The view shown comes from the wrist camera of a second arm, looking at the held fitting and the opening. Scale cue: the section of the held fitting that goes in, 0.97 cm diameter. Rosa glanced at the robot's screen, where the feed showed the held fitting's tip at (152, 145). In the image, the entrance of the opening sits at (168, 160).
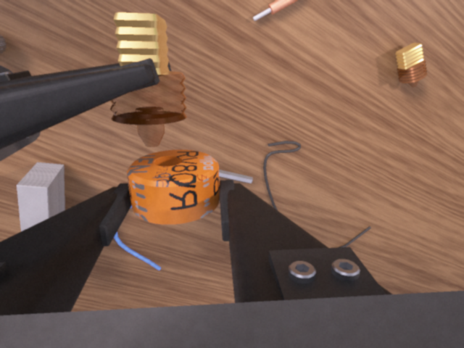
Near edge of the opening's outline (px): (169, 166)
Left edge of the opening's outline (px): (154, 162)
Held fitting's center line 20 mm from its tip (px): (148, 90)
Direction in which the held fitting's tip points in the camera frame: [-0.02, 0.93, 0.37]
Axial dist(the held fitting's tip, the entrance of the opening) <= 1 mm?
No
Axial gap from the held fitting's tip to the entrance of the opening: 6 mm
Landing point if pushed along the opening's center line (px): (154, 161)
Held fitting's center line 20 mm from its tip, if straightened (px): (146, 91)
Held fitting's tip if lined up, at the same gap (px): (166, 145)
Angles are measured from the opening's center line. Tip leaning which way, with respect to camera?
Toward the camera.
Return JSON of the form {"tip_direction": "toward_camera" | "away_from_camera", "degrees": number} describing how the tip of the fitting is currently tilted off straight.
{"tip_direction": "toward_camera", "degrees": 2}
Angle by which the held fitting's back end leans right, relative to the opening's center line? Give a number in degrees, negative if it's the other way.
2
